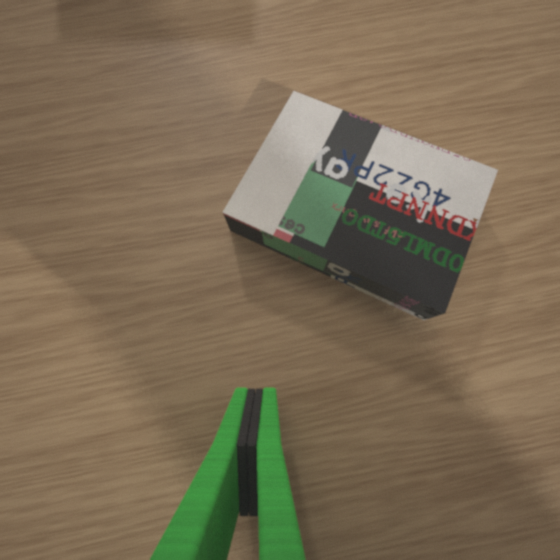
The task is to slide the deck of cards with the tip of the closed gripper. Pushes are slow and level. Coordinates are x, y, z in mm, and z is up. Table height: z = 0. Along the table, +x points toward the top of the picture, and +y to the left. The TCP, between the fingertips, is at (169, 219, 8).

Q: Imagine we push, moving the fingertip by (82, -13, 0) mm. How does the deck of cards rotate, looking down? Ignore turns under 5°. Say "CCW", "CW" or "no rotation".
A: CW

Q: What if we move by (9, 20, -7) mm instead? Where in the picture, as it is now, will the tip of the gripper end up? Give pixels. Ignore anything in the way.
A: (204, 387)
